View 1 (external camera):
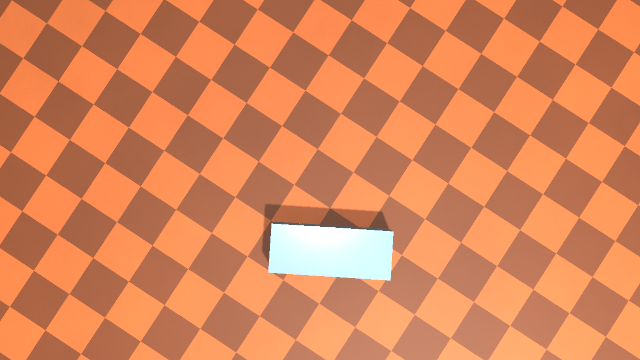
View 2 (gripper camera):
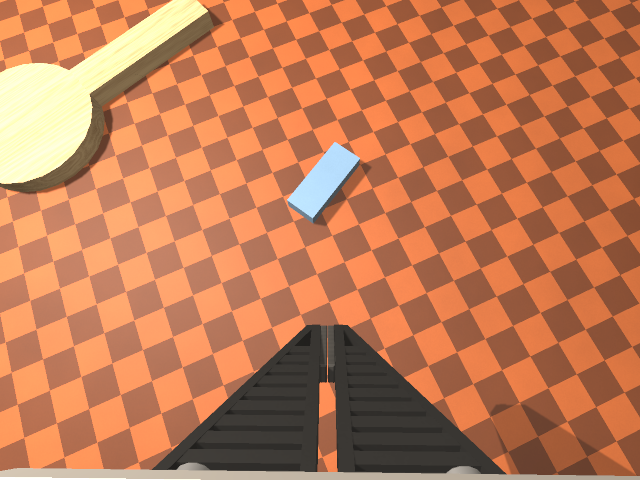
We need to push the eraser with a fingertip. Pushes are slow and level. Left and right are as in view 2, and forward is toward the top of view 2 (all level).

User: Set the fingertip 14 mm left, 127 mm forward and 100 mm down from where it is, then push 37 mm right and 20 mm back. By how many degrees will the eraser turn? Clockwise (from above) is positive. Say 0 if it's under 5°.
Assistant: 49
